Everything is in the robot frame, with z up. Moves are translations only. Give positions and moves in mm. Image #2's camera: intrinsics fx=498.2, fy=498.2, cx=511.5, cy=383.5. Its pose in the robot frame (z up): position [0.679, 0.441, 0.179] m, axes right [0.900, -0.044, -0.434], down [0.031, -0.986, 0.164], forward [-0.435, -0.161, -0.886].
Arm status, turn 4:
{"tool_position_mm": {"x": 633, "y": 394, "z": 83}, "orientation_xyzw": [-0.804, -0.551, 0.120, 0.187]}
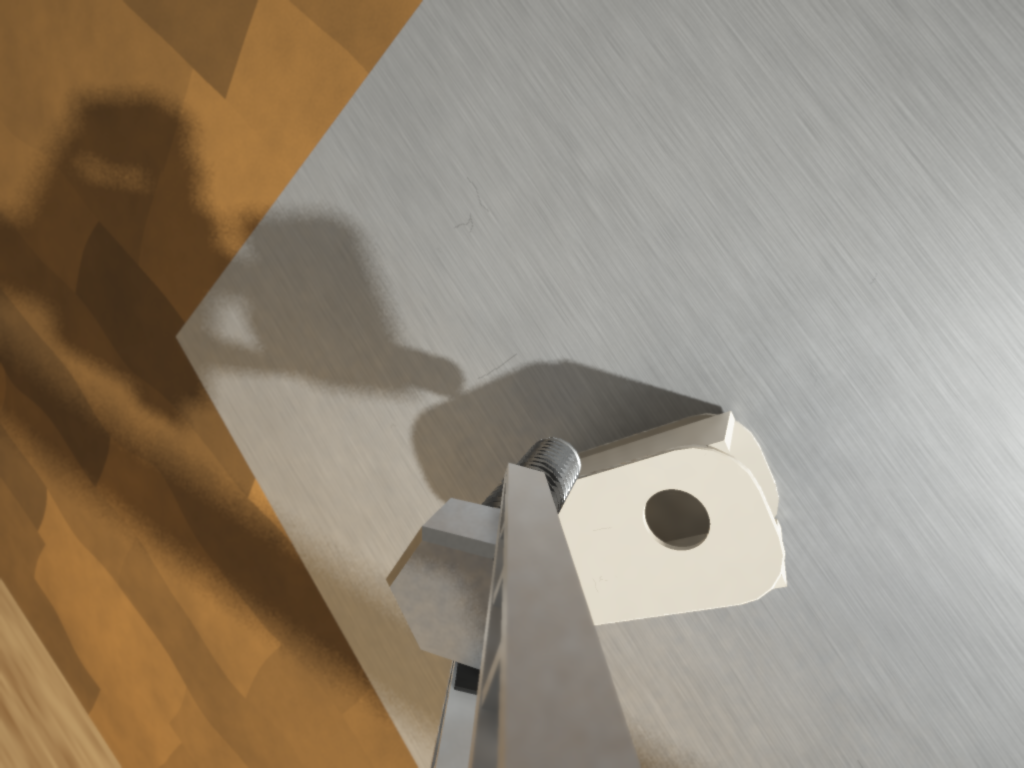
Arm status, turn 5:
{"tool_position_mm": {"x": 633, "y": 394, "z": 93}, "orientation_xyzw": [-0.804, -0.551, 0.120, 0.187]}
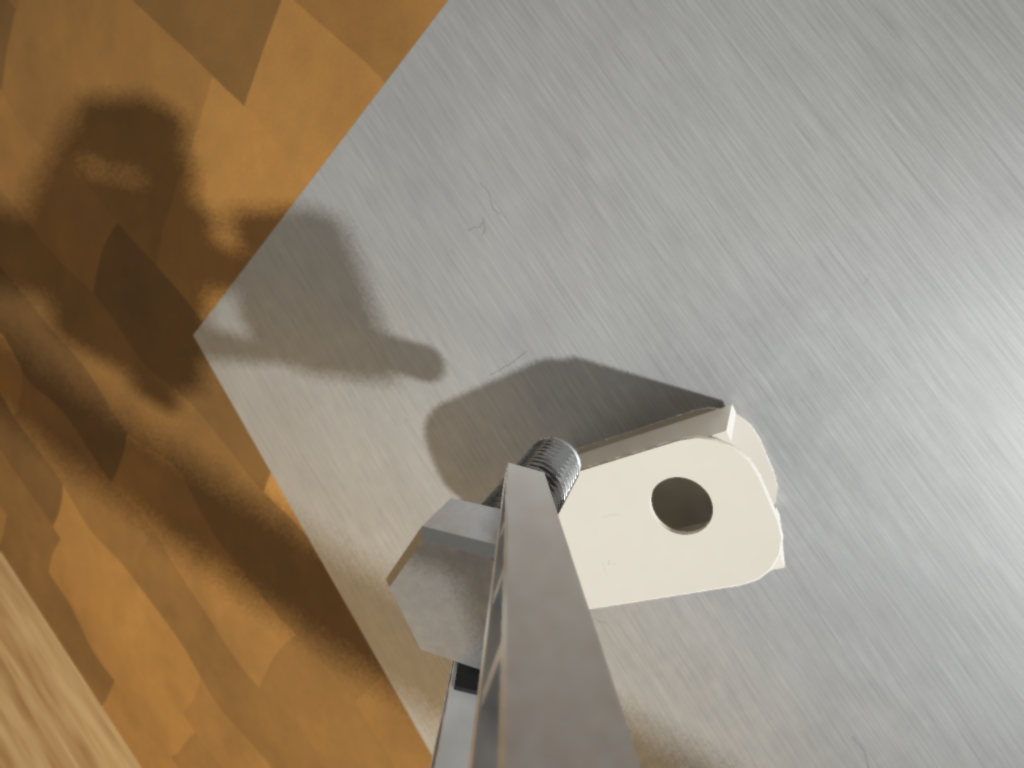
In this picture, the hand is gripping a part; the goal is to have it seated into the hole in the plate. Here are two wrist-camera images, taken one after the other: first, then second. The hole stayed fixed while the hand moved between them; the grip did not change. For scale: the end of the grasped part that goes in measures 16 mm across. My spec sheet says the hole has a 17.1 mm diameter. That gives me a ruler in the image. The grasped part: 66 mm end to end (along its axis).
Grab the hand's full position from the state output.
{"x": 633, "y": 394, "z": 93}

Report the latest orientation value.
[-0.804, -0.551, 0.120, 0.187]

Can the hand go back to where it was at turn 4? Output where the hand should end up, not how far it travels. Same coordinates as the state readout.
{"x": 633, "y": 394, "z": 83}
